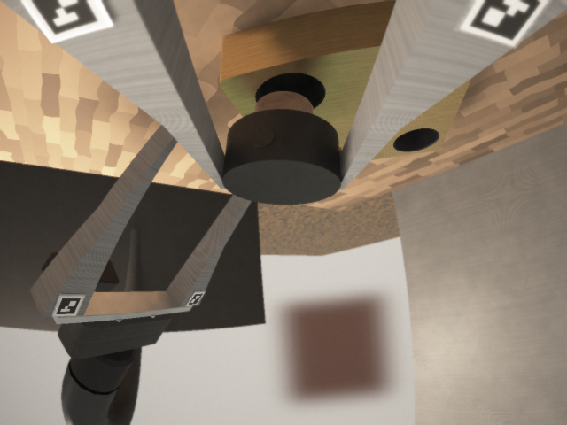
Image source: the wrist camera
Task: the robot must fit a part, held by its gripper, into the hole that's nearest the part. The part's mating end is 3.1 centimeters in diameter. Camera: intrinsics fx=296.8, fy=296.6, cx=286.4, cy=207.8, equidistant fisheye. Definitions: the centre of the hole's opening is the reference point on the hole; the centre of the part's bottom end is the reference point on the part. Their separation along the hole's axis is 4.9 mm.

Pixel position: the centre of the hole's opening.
(290, 96)

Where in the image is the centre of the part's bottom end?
(284, 108)

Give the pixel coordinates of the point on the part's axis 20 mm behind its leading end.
(283, 140)

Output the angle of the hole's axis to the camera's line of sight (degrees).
52

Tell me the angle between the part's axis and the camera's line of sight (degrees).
53

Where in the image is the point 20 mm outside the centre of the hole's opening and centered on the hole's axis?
(294, 127)

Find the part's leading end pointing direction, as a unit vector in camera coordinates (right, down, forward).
[0.02, -0.95, 0.30]

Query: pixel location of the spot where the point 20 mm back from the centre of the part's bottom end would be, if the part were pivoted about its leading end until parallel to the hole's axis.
(287, 140)

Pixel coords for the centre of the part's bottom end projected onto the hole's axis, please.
(291, 103)

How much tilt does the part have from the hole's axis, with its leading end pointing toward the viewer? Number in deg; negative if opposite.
-1

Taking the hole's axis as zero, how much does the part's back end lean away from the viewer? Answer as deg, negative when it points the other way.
-1

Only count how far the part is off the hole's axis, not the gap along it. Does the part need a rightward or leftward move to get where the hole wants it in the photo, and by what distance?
Rightward, 4.1 mm

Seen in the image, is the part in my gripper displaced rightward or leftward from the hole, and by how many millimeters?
Leftward, 4.1 mm

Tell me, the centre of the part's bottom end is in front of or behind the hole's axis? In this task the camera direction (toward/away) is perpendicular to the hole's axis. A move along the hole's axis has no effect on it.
behind

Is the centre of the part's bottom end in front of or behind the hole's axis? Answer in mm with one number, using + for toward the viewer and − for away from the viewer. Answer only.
-3.9

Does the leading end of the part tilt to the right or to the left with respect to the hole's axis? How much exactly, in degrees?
6° right

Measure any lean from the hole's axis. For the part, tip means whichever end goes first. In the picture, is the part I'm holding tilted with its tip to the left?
No
